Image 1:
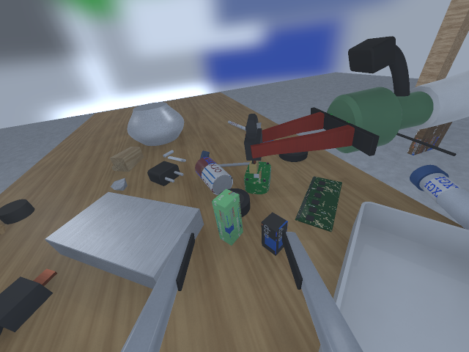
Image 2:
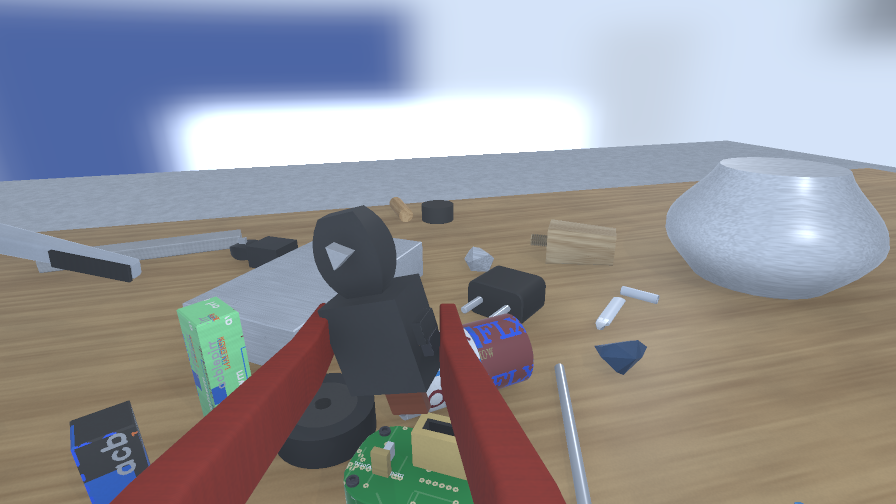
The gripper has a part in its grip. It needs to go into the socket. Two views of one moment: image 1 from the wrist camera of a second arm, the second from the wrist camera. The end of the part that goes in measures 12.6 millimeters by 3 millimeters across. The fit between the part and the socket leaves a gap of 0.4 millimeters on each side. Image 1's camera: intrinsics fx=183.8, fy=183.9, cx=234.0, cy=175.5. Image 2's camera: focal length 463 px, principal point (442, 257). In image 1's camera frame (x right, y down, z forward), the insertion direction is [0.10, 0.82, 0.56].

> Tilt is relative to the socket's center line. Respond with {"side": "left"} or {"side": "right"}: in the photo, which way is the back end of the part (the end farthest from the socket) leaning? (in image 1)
{"side": "left"}
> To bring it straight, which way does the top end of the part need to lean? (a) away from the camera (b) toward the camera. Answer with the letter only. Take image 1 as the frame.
a
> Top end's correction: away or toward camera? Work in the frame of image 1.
away
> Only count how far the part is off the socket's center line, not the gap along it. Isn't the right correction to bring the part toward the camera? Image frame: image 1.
No
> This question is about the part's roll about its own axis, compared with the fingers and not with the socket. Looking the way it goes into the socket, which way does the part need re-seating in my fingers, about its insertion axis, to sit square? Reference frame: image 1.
Counterclockwise
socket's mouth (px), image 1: (253, 161)
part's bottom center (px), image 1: (255, 160)
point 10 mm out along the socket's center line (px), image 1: (253, 154)
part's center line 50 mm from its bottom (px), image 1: (252, 129)
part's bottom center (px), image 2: (412, 411)
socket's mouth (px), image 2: (446, 428)
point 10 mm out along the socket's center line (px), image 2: (445, 403)
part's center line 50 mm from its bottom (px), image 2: (359, 265)
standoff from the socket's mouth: 7.3 mm
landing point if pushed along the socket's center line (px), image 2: (412, 429)
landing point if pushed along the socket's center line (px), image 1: (255, 165)
